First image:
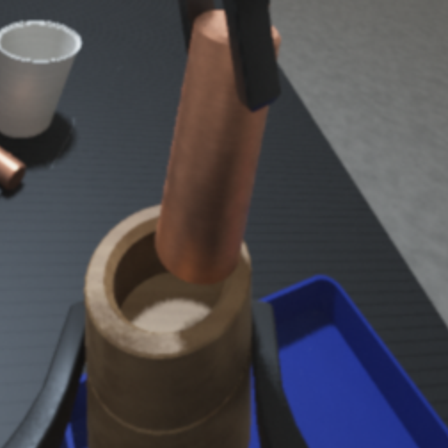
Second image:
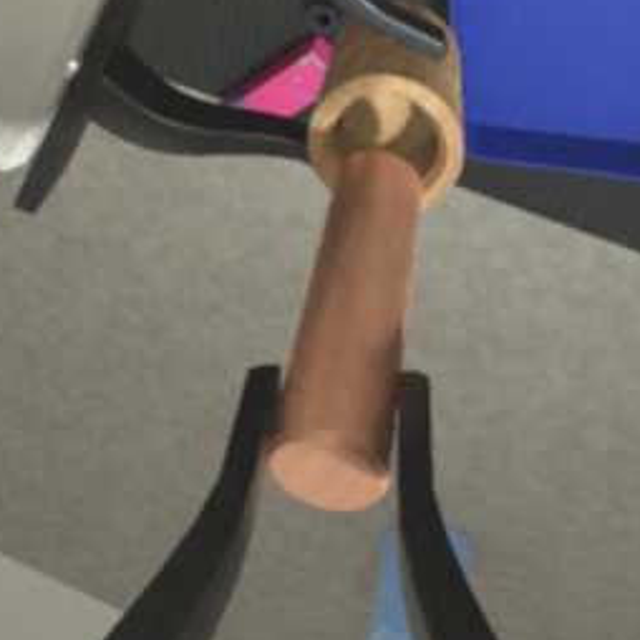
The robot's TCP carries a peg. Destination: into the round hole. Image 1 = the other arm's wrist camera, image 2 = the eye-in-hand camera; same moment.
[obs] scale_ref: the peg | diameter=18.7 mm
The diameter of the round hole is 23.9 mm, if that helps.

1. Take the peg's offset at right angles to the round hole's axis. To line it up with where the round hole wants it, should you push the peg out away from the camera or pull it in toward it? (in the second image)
Pull in

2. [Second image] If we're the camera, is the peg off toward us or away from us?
away from us

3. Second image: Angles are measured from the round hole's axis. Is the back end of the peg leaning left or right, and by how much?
Left, 3°

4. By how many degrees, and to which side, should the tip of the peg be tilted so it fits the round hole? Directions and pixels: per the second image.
3° to the left

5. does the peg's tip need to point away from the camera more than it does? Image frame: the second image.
yes
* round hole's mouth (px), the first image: (169, 265)
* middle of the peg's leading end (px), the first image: (197, 248)
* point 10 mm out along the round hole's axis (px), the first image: (169, 220)
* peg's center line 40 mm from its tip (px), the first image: (230, 70)
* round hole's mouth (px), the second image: (384, 148)
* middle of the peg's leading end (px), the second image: (379, 179)
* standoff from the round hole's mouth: 2.0 mm
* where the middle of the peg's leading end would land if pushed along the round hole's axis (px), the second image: (380, 172)
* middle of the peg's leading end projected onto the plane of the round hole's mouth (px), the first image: (197, 256)
